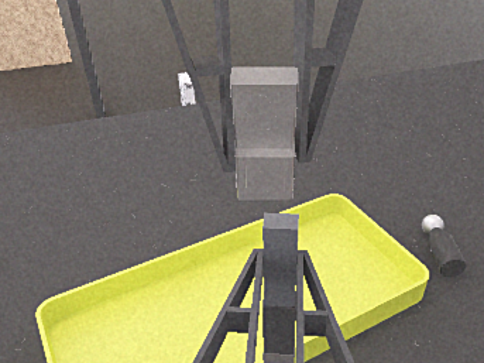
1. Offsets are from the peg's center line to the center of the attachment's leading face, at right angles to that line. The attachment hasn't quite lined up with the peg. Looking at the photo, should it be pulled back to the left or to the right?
It should be pulled back to the right.

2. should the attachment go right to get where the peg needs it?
yes

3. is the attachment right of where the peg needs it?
no

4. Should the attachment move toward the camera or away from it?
toward

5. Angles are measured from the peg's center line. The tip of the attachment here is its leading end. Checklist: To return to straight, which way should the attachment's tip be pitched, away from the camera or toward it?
The tip should be pitched 11° toward the camera.

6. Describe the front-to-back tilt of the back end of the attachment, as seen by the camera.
Leaning toward the camera

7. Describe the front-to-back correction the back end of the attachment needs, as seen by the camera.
Leaning away from the camera

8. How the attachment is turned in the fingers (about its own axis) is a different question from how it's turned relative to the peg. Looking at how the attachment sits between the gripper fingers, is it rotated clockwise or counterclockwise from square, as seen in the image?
Clockwise

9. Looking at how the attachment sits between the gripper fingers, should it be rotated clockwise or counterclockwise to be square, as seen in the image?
Counterclockwise

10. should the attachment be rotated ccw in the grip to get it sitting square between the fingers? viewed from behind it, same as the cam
yes
